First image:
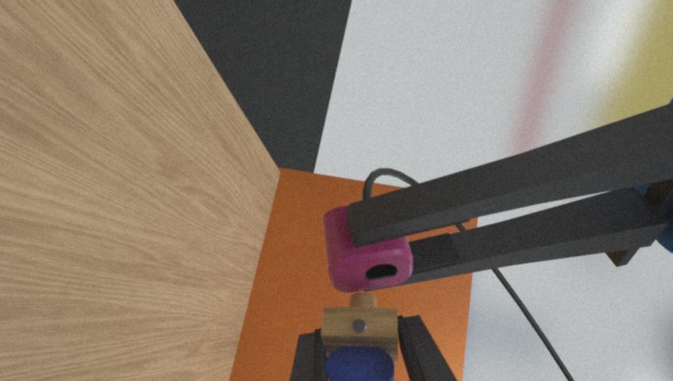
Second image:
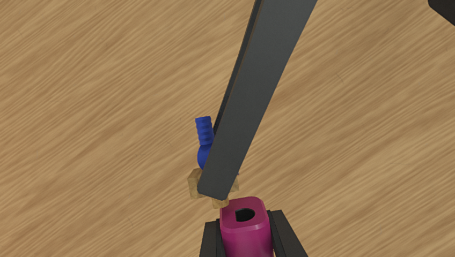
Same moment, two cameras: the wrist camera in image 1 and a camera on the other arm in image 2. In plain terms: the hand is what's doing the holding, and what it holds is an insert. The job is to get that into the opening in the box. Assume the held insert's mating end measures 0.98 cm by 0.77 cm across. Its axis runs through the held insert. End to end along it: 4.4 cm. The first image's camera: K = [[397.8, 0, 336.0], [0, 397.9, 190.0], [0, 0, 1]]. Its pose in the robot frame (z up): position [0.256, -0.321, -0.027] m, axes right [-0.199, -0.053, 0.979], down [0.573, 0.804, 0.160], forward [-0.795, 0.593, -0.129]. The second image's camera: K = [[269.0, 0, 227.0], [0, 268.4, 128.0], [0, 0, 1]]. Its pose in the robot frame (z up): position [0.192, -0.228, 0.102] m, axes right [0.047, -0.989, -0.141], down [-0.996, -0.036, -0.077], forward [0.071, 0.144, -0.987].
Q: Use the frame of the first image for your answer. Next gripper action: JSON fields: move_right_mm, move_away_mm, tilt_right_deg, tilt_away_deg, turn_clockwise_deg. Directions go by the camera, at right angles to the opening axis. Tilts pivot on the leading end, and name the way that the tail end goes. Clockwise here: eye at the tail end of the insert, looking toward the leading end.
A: {"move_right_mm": 8.1, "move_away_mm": -10.1, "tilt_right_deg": 11, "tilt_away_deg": 0, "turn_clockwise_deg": 0}
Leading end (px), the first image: (362,298)
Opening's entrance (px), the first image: (381,273)
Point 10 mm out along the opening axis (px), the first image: (387,299)
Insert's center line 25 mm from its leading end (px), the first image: (360,372)
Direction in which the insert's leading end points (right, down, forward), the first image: [0.07, -0.75, 0.66]
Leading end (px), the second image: (219,205)
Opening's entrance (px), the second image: (243,214)
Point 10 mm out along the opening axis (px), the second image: (239,195)
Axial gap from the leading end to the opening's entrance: 2.6 mm
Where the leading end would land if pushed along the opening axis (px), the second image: (220,210)
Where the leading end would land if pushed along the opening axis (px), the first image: (361,291)
